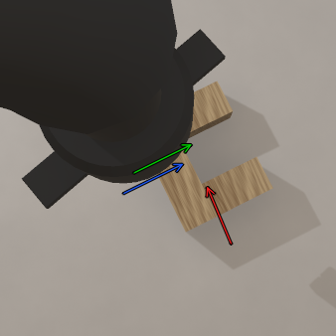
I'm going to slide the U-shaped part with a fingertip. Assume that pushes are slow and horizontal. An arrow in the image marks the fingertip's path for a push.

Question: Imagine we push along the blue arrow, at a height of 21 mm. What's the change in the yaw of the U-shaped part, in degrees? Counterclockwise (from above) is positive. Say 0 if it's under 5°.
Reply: 0
